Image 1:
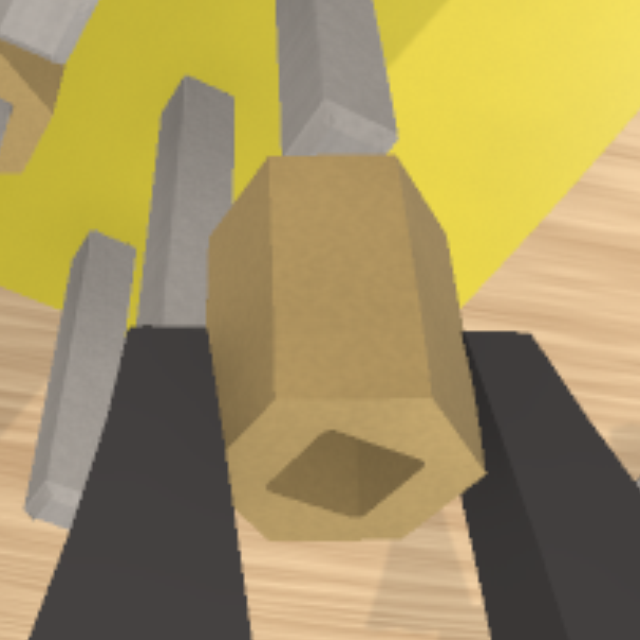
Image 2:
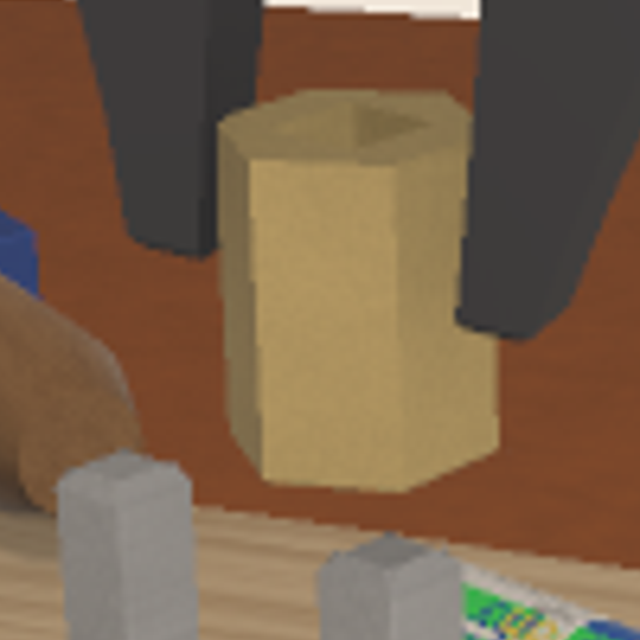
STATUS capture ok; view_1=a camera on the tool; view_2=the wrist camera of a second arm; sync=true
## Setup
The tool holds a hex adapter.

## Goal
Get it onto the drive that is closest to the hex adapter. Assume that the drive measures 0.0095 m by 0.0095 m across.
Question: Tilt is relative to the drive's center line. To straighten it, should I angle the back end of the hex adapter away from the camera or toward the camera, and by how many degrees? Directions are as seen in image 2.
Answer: Away from the camera, 3 degrees
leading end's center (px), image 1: (328, 233)
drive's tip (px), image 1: (340, 159)
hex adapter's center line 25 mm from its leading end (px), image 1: (342, 443)
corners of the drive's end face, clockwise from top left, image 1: (328, 117), (391, 148), (352, 198), (290, 170)
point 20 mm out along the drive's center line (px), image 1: (352, 292)
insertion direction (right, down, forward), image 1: [0.14, -0.66, 0.74]
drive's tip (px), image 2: (389, 551)
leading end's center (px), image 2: (362, 442)
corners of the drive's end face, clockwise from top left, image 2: (326, 553), (388, 528), (453, 549), (391, 574)
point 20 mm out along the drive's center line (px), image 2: (382, 332)
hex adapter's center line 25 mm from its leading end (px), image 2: (352, 164)
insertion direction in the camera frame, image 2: [0.07, 0.89, 0.45]
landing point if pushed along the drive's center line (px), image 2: (366, 555)
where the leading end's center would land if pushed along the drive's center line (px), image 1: (323, 169)
